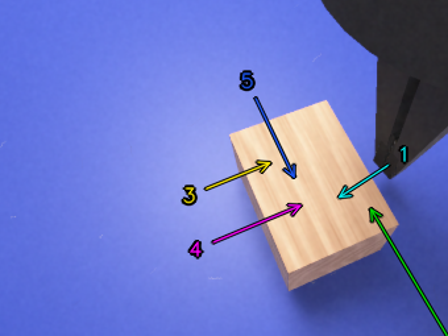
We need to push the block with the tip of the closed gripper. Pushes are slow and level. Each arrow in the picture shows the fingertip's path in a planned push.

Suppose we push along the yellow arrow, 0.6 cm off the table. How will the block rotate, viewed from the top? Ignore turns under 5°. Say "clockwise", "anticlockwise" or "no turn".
clockwise
